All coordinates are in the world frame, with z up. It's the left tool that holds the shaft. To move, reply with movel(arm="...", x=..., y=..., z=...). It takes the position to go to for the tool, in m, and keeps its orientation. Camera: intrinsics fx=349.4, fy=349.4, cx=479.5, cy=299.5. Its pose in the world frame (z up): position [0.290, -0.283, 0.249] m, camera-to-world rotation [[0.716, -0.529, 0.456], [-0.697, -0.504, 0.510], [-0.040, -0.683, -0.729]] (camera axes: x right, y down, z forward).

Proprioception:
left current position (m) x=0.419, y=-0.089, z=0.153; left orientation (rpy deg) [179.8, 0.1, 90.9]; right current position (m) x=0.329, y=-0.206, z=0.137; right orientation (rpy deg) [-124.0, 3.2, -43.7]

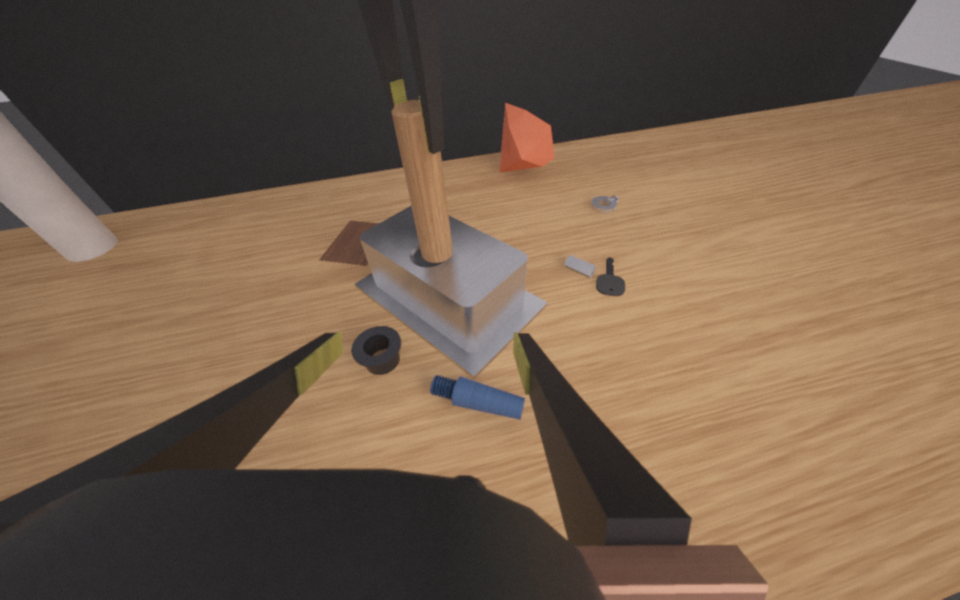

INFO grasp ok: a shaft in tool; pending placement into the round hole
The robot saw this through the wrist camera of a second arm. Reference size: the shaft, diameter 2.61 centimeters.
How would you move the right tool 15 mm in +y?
movel(arm="right", x=0.329, y=-0.191, z=0.137)
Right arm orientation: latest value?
[-124.0, 3.2, -43.7]
